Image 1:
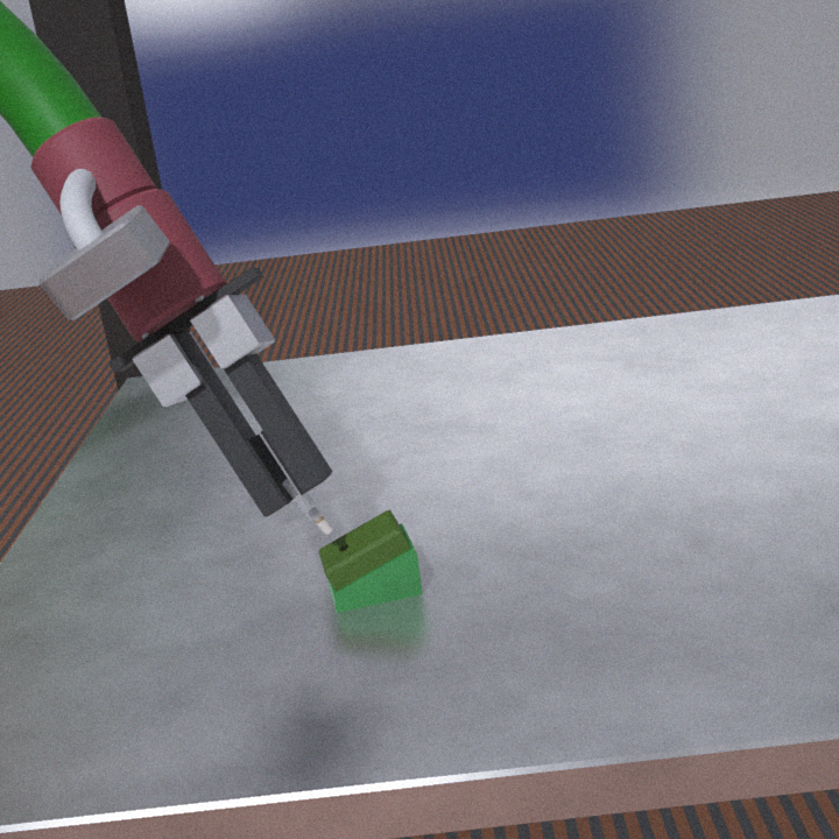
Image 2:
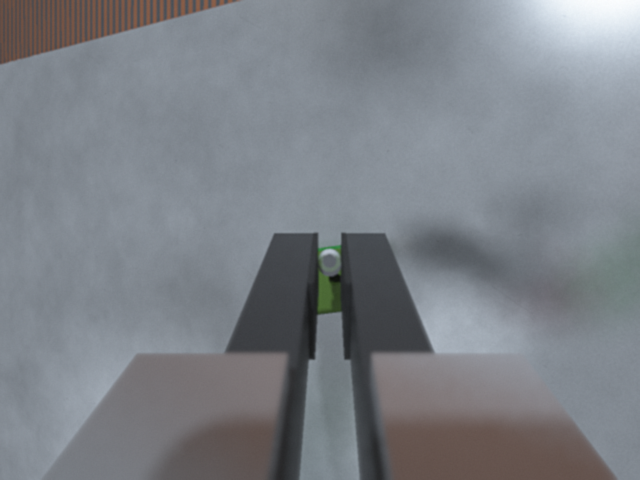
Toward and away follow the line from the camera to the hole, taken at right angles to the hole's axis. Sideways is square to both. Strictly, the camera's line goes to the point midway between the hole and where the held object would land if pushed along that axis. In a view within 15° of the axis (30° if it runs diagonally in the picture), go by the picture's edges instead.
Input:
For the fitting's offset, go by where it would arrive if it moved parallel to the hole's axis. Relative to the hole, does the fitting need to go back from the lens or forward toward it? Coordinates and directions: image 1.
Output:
Back from the lens, 10.1 mm.
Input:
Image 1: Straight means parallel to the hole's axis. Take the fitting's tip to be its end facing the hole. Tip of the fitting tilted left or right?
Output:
Right
